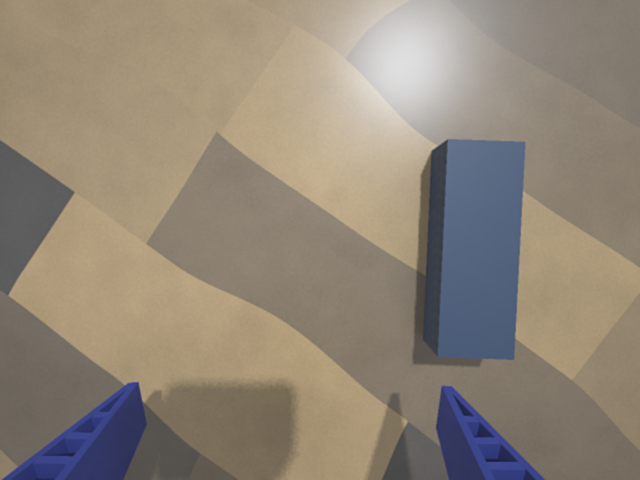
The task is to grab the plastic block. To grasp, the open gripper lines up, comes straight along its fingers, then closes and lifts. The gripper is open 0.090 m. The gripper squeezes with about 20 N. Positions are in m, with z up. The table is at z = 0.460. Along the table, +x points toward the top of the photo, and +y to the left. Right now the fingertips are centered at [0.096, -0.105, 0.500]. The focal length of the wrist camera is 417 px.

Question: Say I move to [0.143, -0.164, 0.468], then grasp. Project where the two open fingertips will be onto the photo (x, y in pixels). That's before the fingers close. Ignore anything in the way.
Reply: [333, 245] and [574, 247]

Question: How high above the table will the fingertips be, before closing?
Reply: 0.008 m

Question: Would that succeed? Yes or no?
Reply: Yes
